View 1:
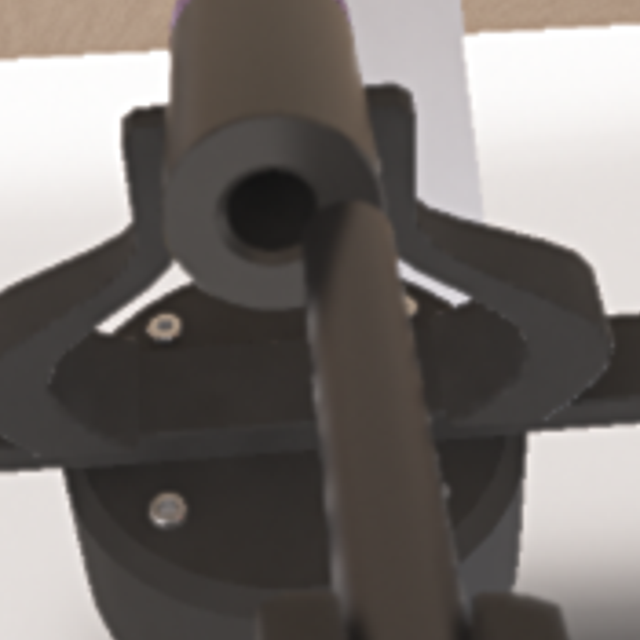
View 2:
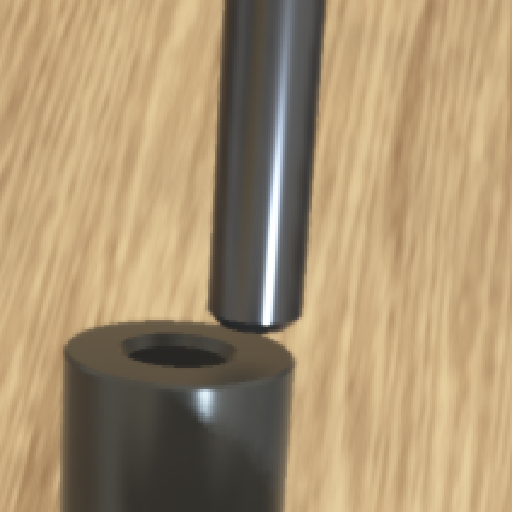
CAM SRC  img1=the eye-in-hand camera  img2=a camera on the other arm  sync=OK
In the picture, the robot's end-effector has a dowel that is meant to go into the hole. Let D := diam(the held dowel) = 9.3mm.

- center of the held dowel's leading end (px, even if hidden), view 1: (346, 234)
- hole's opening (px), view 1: (272, 216)
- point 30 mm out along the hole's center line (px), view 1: (284, 383)
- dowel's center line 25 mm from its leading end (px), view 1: (366, 375)
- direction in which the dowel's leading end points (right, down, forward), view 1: [0.01, -0.49, 0.87]
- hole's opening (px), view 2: (177, 349)
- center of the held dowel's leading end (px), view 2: (253, 324)
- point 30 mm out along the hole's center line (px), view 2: (192, 44)
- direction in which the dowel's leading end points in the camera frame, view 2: [-0.01, 0.97, 0.25]
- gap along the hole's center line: 3.0 mm
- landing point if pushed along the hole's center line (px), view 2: (251, 353)
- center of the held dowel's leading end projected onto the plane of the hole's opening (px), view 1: (344, 220)
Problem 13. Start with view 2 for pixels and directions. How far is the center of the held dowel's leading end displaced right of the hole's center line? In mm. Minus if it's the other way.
+7.3
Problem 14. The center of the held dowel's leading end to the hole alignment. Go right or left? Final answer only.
left
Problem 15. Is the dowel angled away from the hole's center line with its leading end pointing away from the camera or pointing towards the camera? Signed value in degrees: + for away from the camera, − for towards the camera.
0
